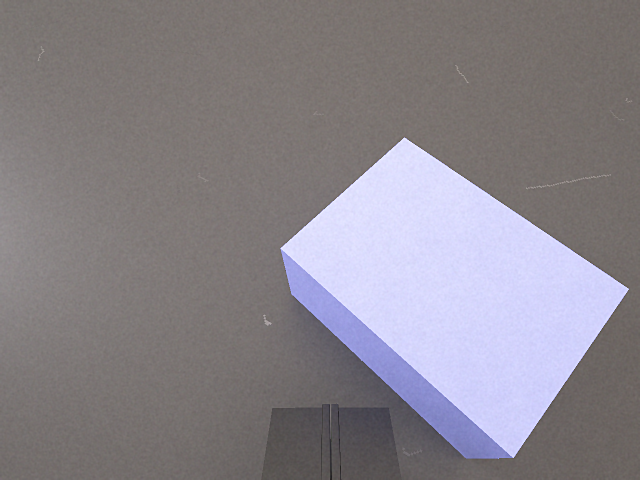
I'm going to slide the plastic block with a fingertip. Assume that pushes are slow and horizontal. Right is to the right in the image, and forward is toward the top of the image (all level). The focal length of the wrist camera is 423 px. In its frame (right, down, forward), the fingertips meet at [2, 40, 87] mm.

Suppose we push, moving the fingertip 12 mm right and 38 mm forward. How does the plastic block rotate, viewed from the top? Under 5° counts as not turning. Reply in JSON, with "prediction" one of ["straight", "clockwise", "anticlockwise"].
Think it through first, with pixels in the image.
The push goes from [330, 431] to [377, 265].
In the image, it goes mostly up.
The center of mass is at [434, 291]. Projected to the push's height, it's at [430, 297].
The push's line passes left of the center of mass.
Pushing up, left of the center of mass, turns it clockwise.
Answer: {"prediction": "clockwise"}
